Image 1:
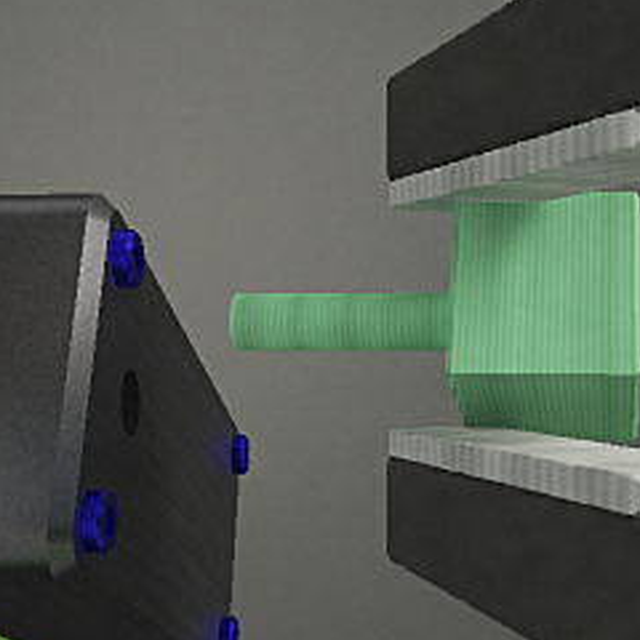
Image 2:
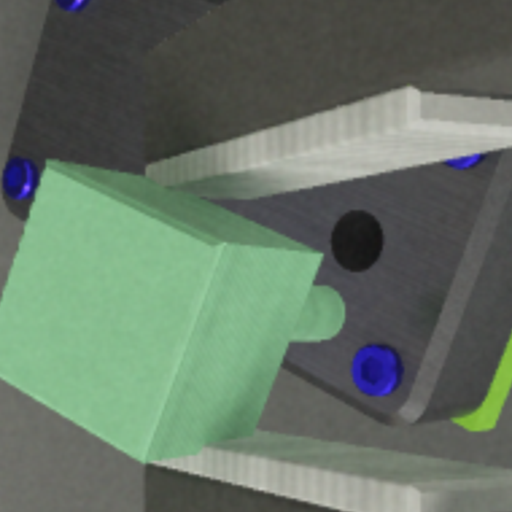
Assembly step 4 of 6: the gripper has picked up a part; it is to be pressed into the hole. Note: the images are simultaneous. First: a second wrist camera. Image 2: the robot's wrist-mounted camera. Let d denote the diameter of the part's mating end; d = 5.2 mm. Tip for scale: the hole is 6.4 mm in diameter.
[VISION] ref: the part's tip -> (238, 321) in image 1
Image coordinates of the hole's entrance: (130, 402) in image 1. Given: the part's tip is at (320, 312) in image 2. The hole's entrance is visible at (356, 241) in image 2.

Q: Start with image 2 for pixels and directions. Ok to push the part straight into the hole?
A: Not yet. Tilt the part's back end 8 degrees further from the camera, pivoting on its leading end. Move the part 7.1 mm toward the top of the picture and 3.0 mm further from the camera. Then guide it straight in.
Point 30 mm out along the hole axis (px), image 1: (455, 397)
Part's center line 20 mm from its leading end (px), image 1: (458, 321)
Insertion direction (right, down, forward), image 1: [-1.00, 0.02, 0.00]
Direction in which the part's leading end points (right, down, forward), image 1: [-0.99, 0.00, 0.13]
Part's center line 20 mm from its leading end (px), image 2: (208, 310)
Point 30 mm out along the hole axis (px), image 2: (161, 227)
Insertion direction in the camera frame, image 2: [0.62, -0.02, 0.78]
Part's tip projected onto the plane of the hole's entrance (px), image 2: (379, 312)
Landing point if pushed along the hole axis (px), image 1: (121, 323)

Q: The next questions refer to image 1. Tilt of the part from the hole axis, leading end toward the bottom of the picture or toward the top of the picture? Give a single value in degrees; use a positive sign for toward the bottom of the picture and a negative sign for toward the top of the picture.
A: -1

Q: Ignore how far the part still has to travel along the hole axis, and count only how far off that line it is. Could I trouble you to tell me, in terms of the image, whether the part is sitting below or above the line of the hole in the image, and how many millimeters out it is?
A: Above, 7.2 mm
